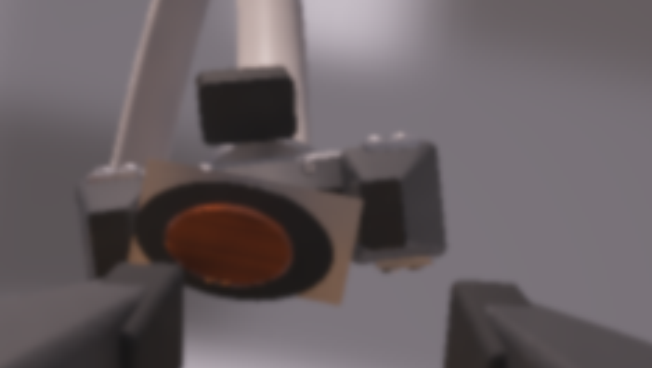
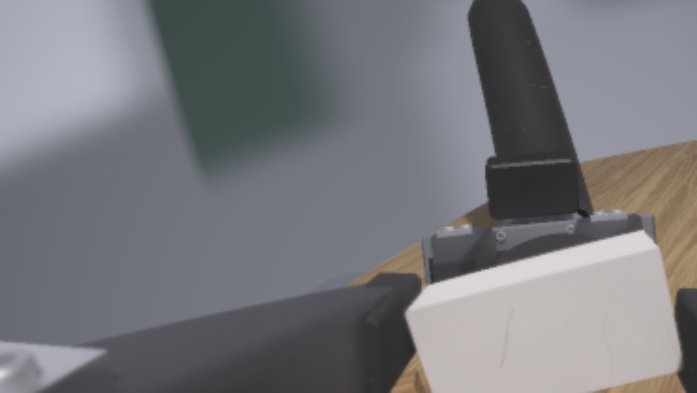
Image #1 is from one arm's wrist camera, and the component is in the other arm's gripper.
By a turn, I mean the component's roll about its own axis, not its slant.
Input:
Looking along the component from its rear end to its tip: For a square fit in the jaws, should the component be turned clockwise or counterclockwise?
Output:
clockwise
